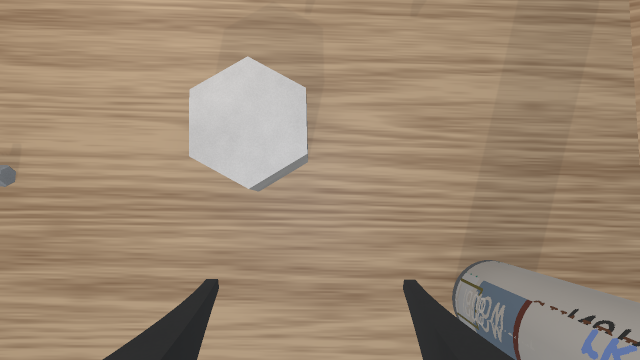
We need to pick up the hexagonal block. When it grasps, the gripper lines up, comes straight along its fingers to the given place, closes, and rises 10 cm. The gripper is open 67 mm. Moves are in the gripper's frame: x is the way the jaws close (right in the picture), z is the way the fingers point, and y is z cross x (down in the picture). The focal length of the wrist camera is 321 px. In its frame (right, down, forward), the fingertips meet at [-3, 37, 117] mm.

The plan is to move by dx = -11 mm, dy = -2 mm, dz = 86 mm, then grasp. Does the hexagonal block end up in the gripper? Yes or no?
No
